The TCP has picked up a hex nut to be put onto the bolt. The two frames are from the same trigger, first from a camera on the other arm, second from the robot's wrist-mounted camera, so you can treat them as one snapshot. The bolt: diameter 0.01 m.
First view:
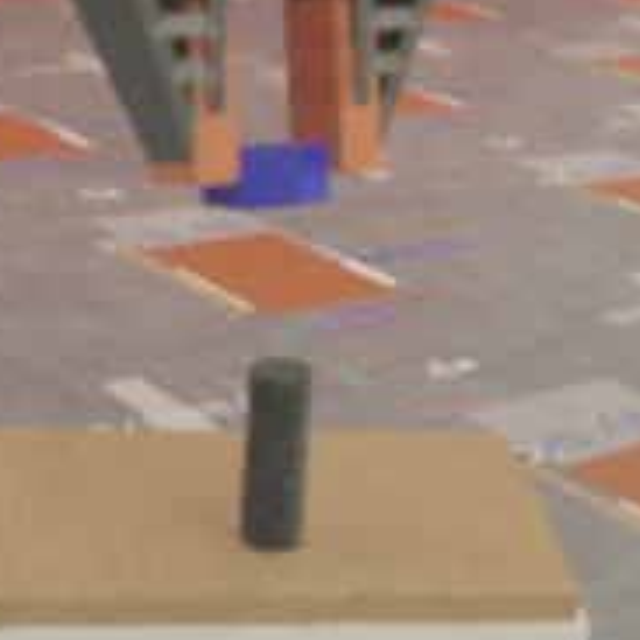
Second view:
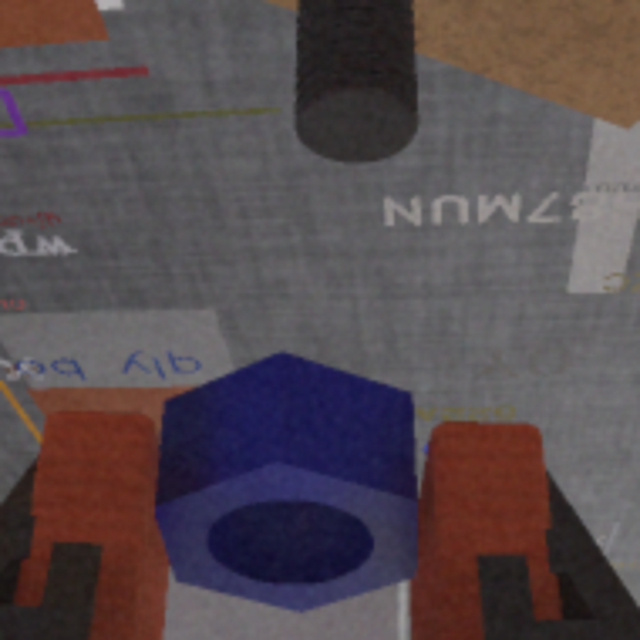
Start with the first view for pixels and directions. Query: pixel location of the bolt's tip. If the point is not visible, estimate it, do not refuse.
x=281, y=367
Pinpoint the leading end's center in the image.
x=266, y=204
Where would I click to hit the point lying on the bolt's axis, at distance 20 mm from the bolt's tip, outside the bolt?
x=288, y=238
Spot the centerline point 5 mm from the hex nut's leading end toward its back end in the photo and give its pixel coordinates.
x=264, y=170
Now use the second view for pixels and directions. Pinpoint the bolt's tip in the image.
x=356, y=129
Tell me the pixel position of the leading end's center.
x=293, y=435
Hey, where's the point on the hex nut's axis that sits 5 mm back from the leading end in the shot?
x=291, y=498
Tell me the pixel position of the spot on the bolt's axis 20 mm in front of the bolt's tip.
x=356, y=361
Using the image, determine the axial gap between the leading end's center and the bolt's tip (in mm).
26 mm
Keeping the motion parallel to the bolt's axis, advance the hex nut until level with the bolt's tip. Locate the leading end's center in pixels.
x=302, y=128
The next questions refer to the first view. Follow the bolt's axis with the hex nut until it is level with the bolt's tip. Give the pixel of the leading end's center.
x=256, y=371
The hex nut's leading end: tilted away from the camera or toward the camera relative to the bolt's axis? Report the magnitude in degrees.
toward, 11°
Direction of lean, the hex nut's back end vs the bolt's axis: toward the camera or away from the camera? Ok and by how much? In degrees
away, 11°
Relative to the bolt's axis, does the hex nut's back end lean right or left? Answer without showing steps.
left
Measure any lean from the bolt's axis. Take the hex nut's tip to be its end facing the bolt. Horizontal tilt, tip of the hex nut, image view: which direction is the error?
Right
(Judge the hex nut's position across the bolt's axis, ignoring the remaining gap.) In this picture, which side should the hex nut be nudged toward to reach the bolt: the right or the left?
It should be nudged toward the right.
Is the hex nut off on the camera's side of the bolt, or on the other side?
the camera's side
